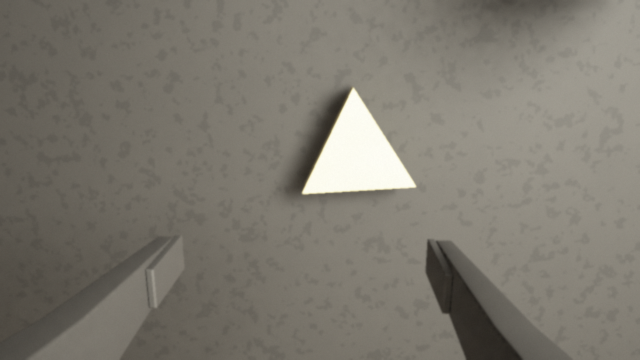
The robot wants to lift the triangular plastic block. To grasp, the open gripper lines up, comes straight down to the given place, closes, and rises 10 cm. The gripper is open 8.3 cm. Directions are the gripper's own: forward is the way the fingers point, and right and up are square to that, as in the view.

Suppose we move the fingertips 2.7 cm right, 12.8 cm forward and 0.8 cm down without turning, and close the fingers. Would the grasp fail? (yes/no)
no

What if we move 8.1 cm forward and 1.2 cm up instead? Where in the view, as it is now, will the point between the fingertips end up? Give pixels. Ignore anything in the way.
(314, 165)

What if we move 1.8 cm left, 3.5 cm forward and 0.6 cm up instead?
(264, 205)

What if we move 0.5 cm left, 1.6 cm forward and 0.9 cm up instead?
(291, 213)

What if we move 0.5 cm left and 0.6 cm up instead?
(289, 237)

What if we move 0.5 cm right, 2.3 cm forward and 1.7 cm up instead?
(321, 188)

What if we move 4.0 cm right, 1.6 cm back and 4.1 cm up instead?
(439, 145)
